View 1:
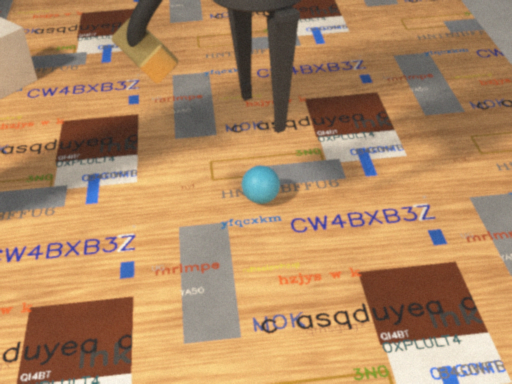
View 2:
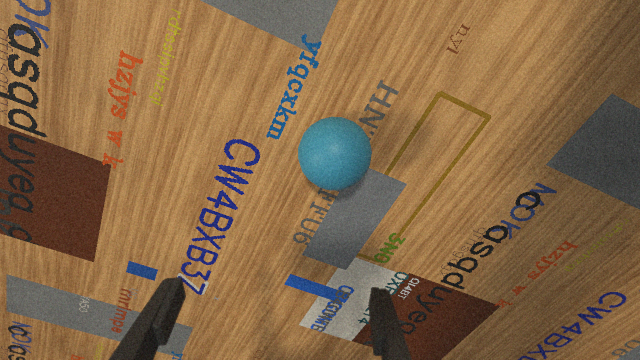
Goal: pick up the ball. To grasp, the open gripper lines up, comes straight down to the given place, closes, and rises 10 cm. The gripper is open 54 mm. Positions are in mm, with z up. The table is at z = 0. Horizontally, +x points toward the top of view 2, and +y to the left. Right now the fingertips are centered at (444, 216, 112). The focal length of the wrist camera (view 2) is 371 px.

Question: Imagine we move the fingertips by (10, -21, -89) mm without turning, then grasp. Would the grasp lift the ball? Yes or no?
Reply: No
